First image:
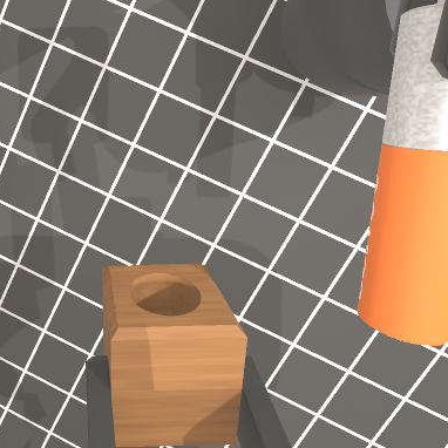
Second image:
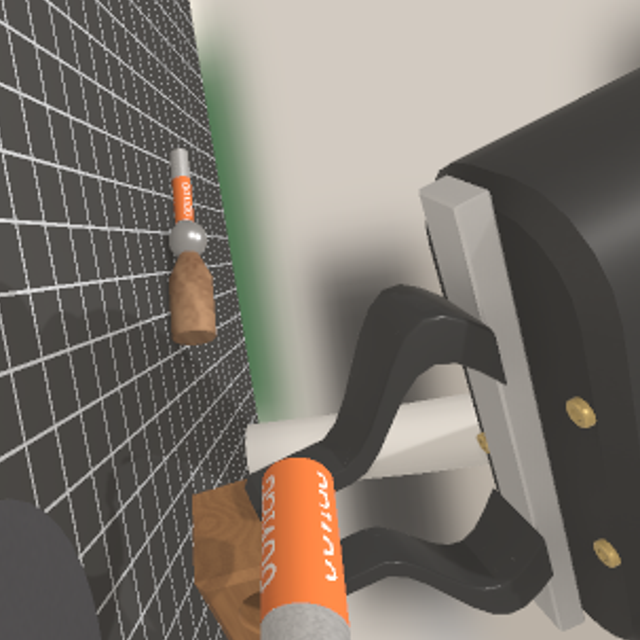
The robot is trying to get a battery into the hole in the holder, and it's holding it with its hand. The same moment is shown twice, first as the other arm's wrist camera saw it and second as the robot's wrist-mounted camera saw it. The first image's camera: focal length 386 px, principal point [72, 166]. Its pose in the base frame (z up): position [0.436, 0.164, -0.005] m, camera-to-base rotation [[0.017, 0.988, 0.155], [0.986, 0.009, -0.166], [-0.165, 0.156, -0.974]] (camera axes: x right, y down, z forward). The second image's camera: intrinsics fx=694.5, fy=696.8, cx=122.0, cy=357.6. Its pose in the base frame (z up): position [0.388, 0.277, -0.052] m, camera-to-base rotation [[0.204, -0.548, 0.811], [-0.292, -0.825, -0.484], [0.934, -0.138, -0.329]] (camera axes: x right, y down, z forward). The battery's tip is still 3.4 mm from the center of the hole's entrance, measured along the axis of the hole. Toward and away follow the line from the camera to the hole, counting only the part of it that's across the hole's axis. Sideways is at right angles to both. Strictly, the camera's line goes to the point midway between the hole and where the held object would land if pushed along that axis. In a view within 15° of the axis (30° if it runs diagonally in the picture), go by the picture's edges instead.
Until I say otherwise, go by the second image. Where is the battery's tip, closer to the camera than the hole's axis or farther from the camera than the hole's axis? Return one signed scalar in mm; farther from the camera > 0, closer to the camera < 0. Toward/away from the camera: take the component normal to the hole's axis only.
-34
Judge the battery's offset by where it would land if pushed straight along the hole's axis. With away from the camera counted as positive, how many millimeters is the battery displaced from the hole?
-34 mm
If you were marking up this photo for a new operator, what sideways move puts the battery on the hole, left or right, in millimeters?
Left, 7 mm
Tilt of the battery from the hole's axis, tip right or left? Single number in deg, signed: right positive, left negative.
+6
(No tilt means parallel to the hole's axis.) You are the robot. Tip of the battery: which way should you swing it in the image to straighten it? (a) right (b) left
b
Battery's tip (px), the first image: [400, 324]
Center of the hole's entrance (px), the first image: [164, 292]
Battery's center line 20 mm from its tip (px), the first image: [423, 193]
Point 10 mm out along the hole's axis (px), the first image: [165, 244]
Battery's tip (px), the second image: [297, 482]
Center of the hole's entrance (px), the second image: [274, 613]
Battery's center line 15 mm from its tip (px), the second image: [301, 558]
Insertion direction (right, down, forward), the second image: [0.07, -0.52, 0.85]
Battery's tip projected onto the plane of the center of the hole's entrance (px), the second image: [294, 467]
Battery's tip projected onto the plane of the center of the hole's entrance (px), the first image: [396, 344]
